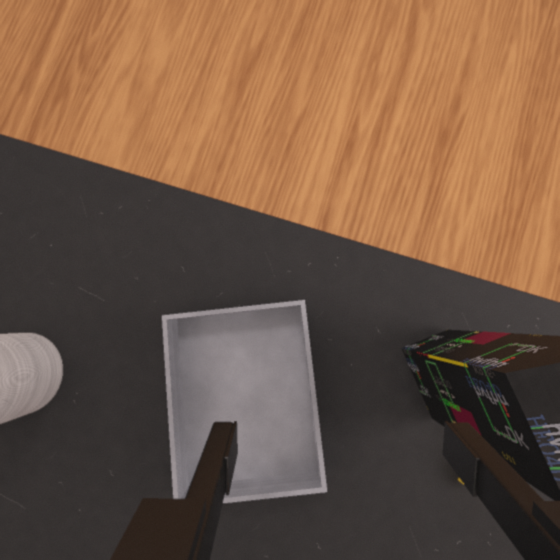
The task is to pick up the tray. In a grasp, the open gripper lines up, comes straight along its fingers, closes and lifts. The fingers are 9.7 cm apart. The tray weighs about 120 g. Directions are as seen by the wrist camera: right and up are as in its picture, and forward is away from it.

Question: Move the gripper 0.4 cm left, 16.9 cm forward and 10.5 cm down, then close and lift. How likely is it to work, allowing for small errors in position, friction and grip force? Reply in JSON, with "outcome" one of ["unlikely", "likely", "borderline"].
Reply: {"outcome": "unlikely"}

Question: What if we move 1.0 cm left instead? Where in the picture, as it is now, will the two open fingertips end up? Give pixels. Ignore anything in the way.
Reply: (217, 436) and (422, 437)

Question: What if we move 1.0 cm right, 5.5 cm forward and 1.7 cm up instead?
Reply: (264, 370) and (416, 370)

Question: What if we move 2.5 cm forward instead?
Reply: (243, 415) and (420, 415)

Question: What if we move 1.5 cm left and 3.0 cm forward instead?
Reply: (217, 411) and (389, 412)
